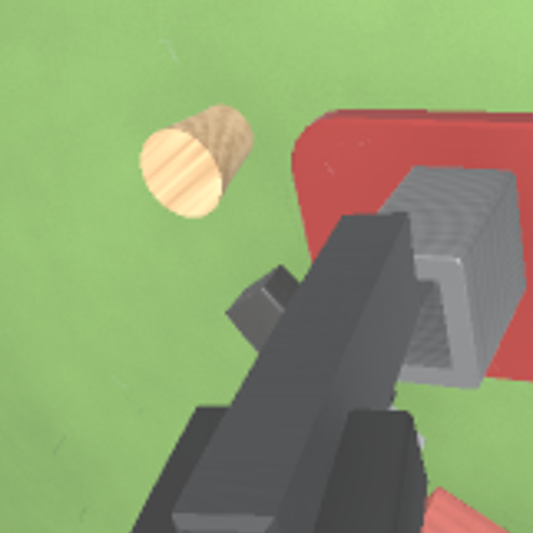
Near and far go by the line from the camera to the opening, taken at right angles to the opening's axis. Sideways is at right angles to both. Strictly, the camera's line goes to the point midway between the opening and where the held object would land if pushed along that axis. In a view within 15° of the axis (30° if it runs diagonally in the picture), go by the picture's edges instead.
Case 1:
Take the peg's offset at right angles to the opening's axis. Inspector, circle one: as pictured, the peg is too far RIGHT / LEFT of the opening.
Left
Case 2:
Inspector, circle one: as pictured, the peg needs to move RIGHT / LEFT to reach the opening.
Right
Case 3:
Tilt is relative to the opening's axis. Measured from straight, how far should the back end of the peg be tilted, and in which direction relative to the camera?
13°, away from the camera
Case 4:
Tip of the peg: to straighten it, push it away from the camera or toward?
Toward
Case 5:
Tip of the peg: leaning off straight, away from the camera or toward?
Away
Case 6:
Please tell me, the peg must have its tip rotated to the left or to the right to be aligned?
To the right.
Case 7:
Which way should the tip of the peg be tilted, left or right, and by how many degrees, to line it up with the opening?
Right, 5 degrees
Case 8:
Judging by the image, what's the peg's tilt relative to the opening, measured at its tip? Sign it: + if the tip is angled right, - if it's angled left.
-5°
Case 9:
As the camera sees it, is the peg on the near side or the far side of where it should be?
the near side
